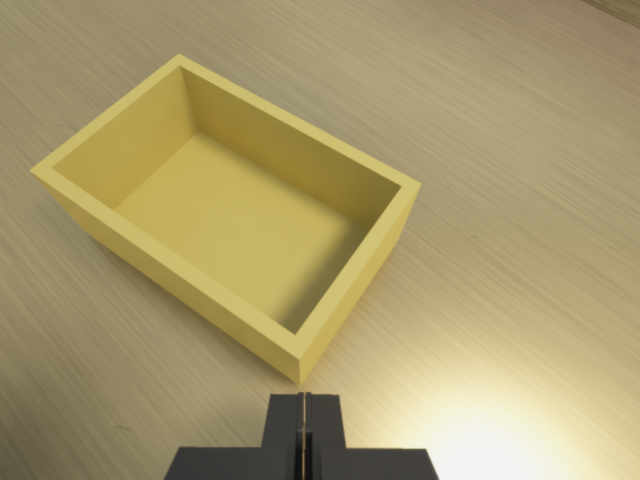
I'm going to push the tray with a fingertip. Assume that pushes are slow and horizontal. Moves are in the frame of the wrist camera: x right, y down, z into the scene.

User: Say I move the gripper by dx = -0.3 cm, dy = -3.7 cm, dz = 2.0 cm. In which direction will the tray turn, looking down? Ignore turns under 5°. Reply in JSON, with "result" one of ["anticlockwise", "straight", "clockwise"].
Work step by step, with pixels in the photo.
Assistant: The push goes from (304, 436) to (295, 261).
In the photo, it goes mostly up.
The center of mass is at (237, 216). Projected to the push's height, it's at (229, 186).
The push's line passes right of the center of mass.
Pushing up, right of the center of mass, turns it counterclockwise.
Answer: {"result": "anticlockwise"}
